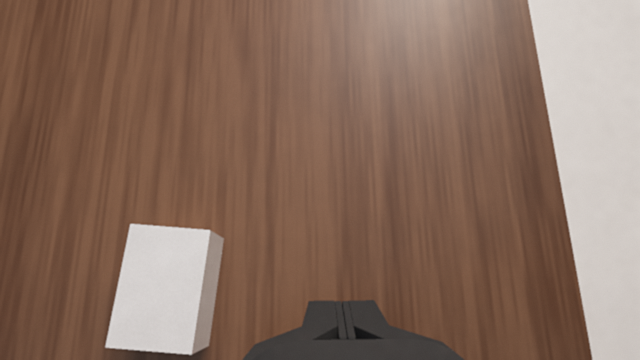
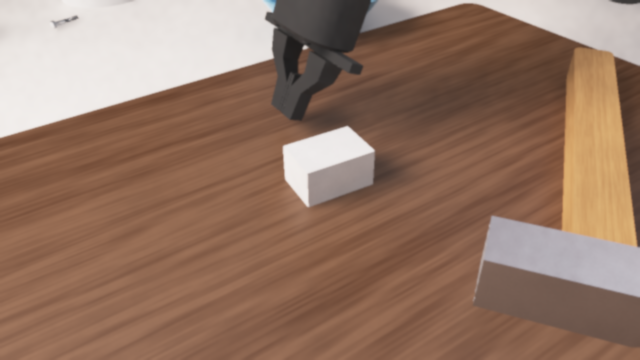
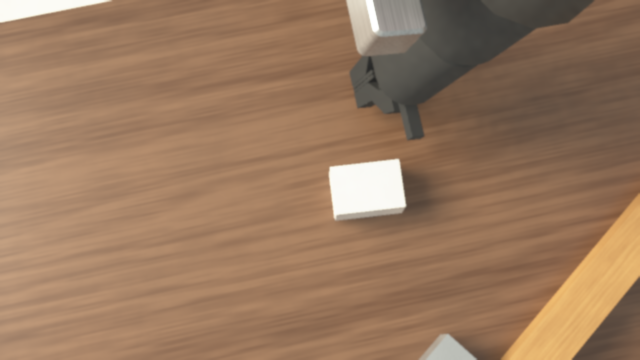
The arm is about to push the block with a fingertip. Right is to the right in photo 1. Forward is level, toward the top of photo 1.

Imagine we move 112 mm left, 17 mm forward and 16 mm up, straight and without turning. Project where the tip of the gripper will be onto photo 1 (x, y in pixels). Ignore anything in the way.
(14, 263)

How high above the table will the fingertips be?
28 mm

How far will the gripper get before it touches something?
About 36 mm
